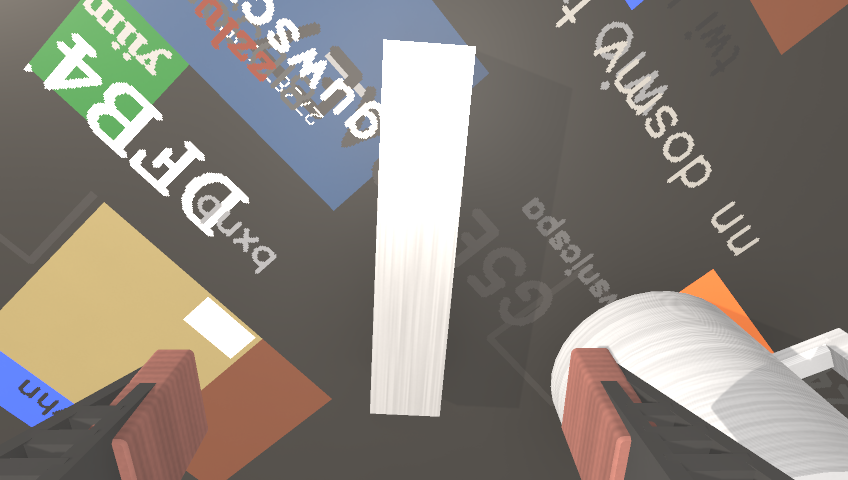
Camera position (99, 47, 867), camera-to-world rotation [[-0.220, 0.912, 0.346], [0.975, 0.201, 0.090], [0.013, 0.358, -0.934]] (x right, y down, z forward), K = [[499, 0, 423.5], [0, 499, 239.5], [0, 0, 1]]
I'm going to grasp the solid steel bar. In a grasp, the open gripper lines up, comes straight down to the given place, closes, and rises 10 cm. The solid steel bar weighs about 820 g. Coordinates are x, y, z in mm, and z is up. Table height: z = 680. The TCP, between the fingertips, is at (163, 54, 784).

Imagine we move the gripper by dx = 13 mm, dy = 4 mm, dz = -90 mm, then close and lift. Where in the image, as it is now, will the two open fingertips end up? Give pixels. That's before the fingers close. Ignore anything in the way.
(307, 268) and (499, 268)

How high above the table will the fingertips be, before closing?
13 mm

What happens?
It's held firmly, and lifts cleanly.
